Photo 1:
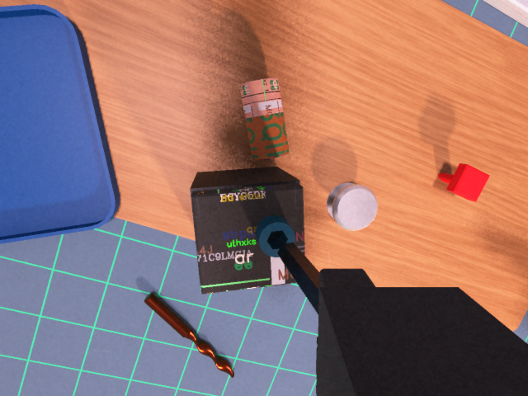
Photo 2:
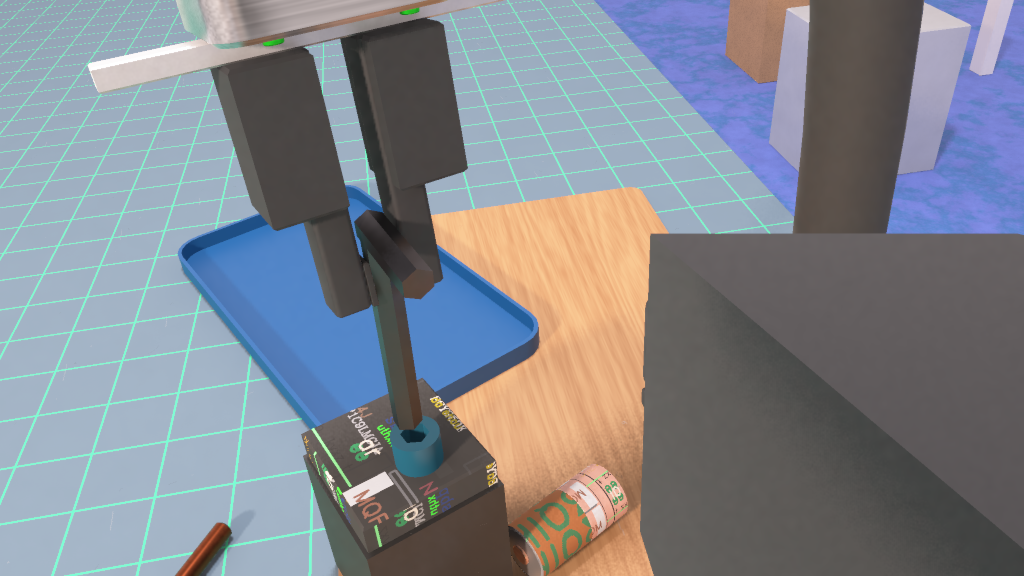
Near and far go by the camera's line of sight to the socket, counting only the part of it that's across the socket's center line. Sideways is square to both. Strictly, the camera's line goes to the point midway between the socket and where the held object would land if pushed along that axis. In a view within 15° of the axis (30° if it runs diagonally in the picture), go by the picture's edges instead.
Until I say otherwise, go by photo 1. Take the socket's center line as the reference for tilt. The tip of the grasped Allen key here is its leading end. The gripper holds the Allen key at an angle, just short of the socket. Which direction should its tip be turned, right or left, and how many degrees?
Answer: Right, 3 degrees
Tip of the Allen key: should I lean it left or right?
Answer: Right.
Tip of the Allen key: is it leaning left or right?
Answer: Left.
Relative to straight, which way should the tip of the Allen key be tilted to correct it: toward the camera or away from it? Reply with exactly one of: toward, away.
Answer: away
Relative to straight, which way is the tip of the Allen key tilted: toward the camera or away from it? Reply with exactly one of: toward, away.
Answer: toward
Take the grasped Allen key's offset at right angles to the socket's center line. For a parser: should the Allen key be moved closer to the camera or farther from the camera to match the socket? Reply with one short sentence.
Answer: It should be moved closer to the camera.
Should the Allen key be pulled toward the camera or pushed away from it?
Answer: pulled
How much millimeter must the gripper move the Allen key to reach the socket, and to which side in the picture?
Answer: 1.4 mm to the left
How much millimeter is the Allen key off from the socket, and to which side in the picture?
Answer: 1.4 mm to the right
